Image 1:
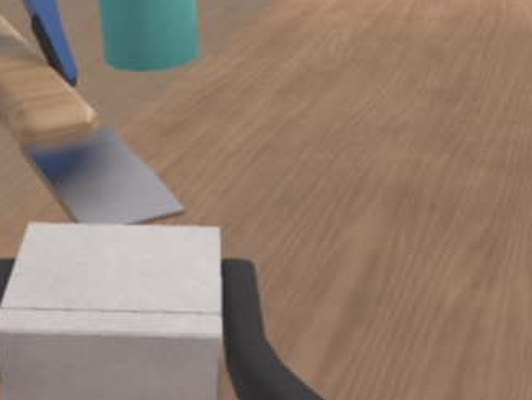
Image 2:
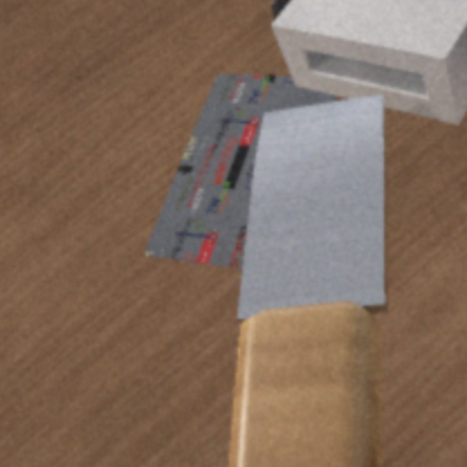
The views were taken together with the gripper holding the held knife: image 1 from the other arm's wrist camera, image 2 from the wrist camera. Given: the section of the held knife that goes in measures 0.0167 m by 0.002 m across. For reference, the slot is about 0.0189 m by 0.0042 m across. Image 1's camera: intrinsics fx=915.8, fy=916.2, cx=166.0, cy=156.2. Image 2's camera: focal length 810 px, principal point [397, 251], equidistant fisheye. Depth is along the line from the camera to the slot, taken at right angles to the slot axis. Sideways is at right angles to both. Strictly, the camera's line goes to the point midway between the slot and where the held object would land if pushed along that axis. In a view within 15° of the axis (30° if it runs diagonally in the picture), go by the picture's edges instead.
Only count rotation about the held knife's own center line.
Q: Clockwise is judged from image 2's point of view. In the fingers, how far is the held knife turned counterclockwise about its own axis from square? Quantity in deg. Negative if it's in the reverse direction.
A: +10

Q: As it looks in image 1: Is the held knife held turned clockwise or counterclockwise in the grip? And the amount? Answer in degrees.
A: Clockwise, 10°

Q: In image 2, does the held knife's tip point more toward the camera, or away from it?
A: Away

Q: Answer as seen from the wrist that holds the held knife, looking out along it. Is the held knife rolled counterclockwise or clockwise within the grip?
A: Counterclockwise

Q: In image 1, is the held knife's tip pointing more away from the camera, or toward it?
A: Toward
